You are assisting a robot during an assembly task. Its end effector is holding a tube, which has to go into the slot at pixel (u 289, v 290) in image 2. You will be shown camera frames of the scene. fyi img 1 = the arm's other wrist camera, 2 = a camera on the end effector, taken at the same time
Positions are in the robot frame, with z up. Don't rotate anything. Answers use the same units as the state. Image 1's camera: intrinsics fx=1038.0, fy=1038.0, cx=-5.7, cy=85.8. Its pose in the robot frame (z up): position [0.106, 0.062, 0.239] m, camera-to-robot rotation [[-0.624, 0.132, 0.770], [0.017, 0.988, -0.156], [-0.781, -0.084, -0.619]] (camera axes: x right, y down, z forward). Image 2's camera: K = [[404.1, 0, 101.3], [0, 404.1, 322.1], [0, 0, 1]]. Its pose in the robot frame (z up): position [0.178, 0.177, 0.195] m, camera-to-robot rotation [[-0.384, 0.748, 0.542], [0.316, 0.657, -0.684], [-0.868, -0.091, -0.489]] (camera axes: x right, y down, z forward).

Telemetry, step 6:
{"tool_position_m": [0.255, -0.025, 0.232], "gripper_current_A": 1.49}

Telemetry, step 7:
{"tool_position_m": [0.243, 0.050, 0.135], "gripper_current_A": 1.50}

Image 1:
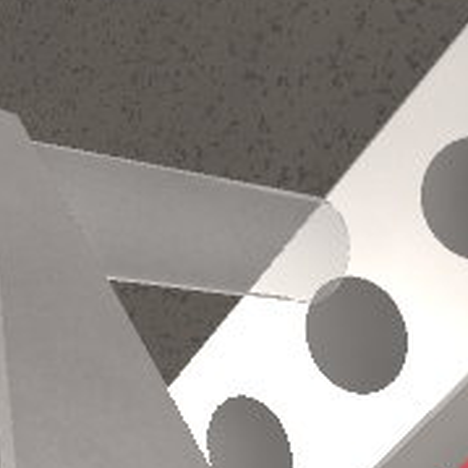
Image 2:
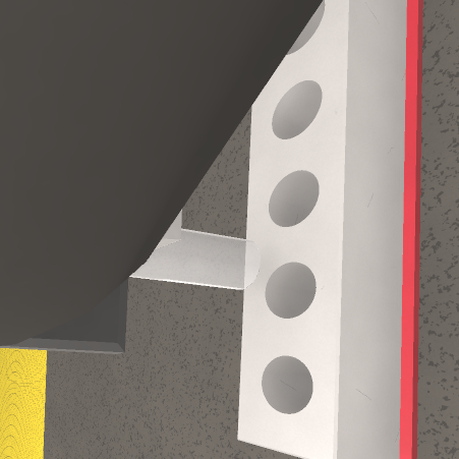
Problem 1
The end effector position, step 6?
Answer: [0.255, -0.025, 0.232]

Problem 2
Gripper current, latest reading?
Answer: 1.50 A
